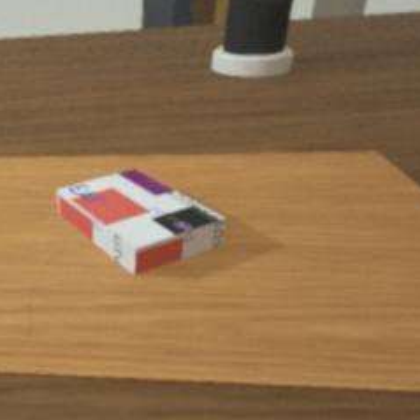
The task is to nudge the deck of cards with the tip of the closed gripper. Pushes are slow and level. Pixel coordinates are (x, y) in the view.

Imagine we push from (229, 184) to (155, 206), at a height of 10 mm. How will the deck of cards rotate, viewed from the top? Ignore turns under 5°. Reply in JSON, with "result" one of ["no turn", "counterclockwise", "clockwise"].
{"result": "no turn"}
